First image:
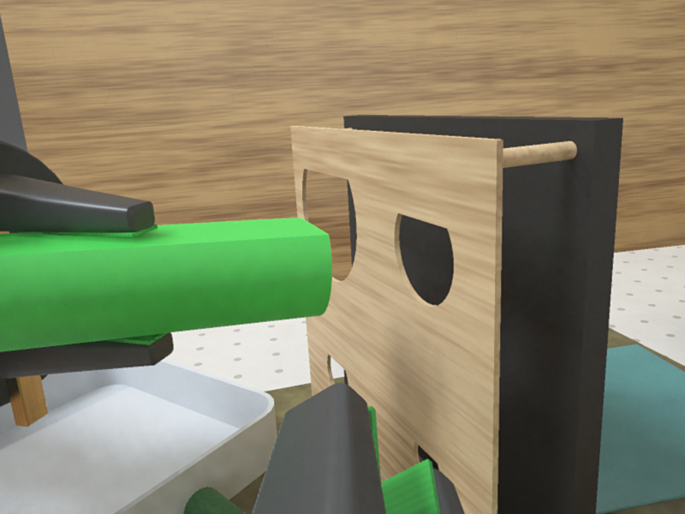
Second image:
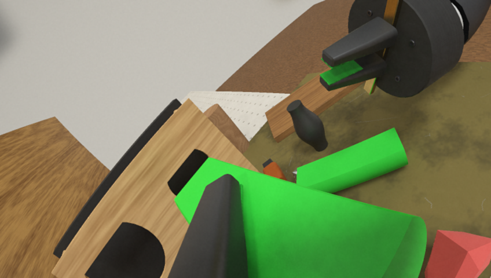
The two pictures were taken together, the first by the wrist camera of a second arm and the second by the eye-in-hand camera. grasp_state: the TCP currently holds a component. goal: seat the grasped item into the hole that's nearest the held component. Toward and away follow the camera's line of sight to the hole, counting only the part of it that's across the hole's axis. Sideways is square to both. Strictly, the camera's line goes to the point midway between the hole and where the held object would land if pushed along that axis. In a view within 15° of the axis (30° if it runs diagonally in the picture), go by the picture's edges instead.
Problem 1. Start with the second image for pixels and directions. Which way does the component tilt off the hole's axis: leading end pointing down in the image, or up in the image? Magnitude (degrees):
up, 4°

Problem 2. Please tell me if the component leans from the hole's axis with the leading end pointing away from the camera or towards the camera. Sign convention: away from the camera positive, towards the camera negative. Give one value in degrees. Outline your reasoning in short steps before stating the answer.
If it were straight, the component would be seen about 27° from end-on
It's seen about 22° from end-on
Its tail end leans 27 - 22 = 5° towards the camera, so its leading end points away from the camera
=> 5

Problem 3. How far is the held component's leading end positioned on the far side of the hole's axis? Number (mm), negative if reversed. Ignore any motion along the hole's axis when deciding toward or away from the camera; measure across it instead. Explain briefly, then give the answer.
The second image: leading end at (205, 189), hole at (191, 175)
The first image: leading end at (313, 257), hole at (421, 251)
Let g be the gap along the axis, d the offset away from the second image's camera, and s the offset downward in the second image
s ≈ 4.5 mm
In the second image it looks 9.8 mm out along the axis: 0.38 g + 0.92 d - 0.03 s = 9.8
In the first image it looks 32.6 mm out along the axis: 0.86 g + 0.04 d + 0.5 s = 32.6
Solving: g = 35.5 mm, d = -3.9 mm
=> -3.9
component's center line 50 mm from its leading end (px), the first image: (142, 271)
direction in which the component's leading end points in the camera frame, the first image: [0.94, -0.07, 0.33]
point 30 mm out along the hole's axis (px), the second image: (210, 183)
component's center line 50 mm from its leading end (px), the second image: (248, 221)
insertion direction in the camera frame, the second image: [-0.55, -0.02, 0.84]
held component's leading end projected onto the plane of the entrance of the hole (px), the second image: (184, 178)
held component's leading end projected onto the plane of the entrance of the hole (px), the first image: (413, 240)
